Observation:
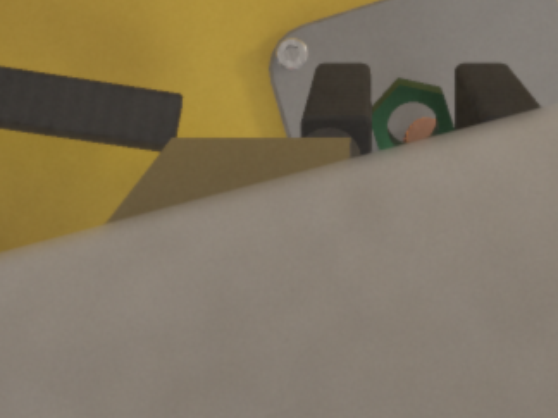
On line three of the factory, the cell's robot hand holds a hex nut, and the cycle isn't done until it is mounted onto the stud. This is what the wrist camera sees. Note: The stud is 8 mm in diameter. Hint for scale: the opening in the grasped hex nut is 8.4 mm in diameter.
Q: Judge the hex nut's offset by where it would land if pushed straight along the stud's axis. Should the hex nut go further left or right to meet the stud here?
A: right
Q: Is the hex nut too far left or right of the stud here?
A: left
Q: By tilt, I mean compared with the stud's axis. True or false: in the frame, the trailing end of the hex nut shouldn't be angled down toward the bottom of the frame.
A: True
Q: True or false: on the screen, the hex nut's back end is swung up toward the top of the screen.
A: False
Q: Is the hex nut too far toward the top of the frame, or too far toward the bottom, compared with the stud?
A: Too far toward the top
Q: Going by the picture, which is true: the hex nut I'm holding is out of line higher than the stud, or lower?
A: higher
